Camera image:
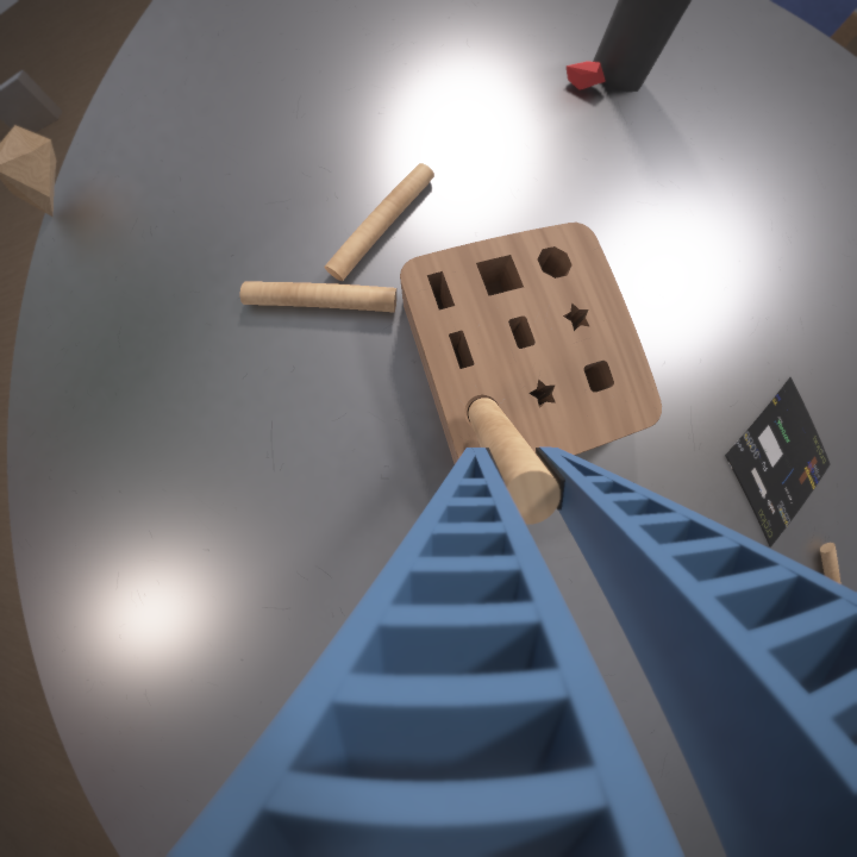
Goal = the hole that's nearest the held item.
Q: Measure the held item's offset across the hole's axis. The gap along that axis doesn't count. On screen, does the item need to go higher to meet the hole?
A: Yes
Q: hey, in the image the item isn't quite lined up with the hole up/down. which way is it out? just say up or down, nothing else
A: down
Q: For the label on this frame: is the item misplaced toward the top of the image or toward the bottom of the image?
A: Bottom
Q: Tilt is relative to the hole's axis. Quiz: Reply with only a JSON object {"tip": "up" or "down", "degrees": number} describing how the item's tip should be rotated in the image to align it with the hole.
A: {"tip": "down", "degrees": 19}
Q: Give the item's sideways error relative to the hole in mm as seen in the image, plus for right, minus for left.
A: -0.7 mm
